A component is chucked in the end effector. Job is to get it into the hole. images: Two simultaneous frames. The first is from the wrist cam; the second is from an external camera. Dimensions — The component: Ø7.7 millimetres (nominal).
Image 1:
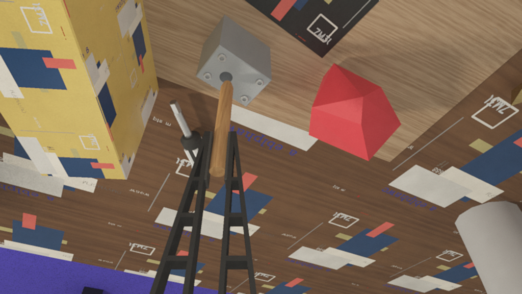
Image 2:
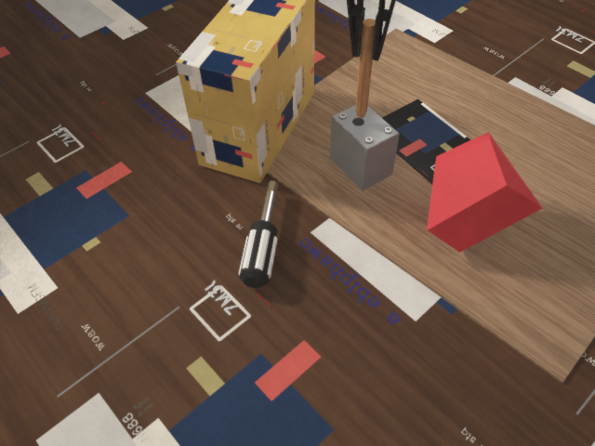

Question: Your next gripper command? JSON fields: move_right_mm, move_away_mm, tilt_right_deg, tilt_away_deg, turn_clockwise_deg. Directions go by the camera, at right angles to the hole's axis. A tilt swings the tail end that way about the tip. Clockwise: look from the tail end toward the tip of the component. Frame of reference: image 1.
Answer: {"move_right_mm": -1.4, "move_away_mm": -0.2, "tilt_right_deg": 0, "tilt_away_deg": 0, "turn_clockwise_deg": 0}
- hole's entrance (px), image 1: (226, 77)
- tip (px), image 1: (227, 83)
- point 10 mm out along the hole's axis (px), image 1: (224, 86)
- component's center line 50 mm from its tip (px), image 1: (220, 141)
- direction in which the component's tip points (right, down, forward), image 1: [0.00, -0.72, 0.69]
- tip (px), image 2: (360, 115)
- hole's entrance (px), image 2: (358, 121)
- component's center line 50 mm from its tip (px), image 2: (366, 51)
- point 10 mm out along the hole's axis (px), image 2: (359, 110)
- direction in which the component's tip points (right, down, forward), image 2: [0.02, 0.61, 0.79]
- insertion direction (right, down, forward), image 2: [0.02, 0.61, 0.79]
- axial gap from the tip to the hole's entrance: 6.3 mm
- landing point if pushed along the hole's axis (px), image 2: (360, 122)
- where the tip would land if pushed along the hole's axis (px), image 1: (228, 78)
